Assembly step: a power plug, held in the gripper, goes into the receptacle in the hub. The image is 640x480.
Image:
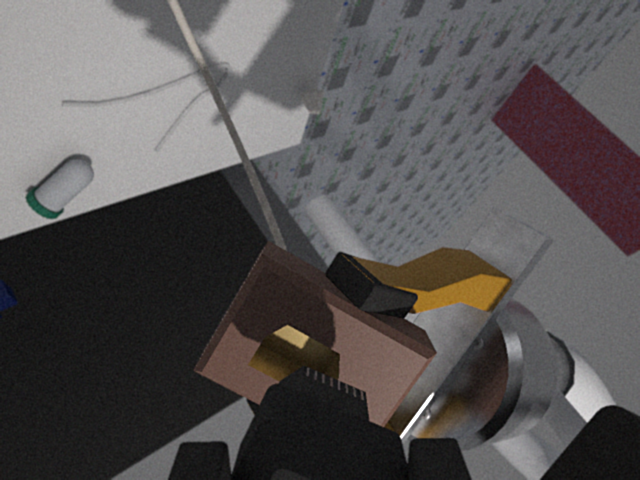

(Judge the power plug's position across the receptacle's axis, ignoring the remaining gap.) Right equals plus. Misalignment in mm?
5.9 mm
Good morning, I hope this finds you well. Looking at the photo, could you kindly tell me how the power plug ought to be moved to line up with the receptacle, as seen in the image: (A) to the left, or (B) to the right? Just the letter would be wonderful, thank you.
A
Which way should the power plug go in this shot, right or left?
It should go left.
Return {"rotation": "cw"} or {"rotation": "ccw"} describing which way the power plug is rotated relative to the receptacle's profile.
{"rotation": "ccw"}
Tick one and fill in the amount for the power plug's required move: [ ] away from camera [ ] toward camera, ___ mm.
Toward camera, 1.8 mm
